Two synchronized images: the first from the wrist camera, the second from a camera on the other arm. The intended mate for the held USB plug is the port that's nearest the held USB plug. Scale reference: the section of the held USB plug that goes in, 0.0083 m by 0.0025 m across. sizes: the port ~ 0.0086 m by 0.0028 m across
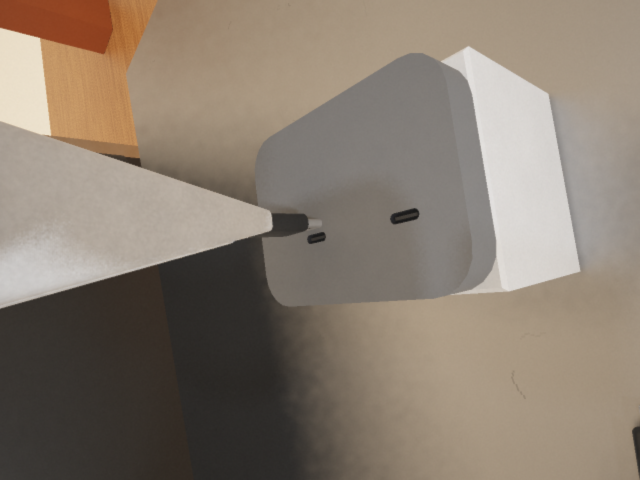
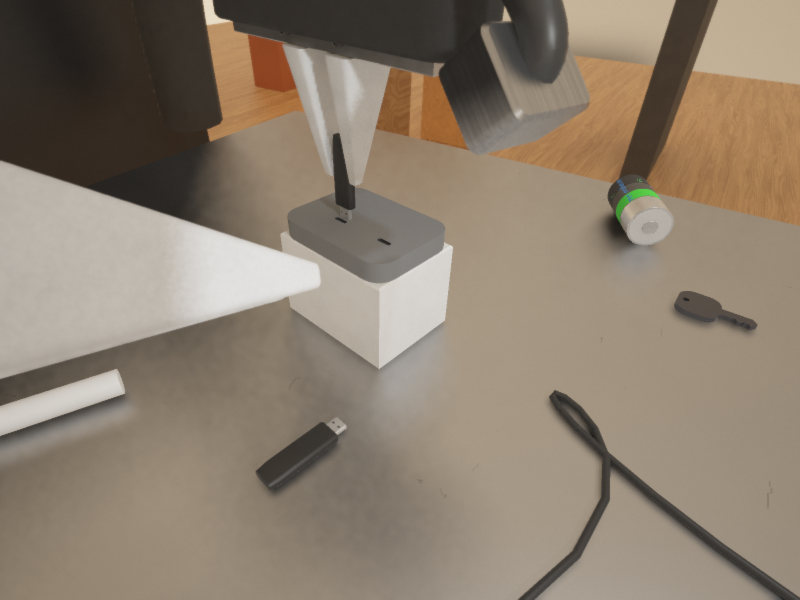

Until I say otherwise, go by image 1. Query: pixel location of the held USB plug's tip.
(313, 225)
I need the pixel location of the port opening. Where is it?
(316, 238)
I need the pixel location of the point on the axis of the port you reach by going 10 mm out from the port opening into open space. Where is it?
(289, 239)
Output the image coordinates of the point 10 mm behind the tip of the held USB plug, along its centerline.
(286, 225)
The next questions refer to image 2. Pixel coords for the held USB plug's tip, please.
(346, 217)
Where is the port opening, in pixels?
(340, 220)
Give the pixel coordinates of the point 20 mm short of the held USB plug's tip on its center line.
(344, 183)
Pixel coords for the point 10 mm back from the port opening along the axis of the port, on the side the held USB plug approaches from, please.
(340, 203)
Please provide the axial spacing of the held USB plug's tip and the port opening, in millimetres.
0.1
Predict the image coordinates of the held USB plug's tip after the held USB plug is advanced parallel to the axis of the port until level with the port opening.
(346, 217)
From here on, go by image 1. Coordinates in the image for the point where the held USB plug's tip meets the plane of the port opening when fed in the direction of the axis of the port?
(314, 225)
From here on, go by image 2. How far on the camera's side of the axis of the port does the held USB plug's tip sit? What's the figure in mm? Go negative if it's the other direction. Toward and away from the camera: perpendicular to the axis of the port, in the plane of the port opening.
-2.8
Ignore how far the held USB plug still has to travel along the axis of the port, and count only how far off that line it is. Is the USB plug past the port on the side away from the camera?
Yes
